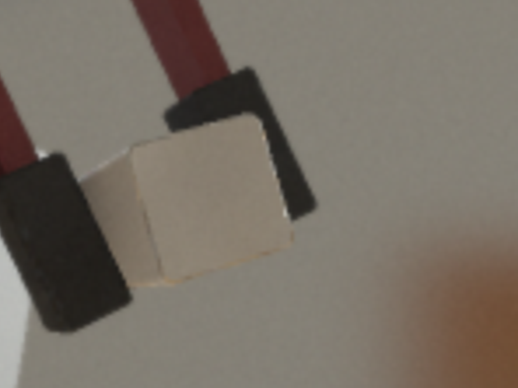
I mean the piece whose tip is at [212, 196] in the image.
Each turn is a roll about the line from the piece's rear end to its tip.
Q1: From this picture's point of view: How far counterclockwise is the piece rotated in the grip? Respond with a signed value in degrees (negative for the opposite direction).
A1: -9
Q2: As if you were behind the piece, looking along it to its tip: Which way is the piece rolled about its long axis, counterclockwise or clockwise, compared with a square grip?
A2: Counterclockwise
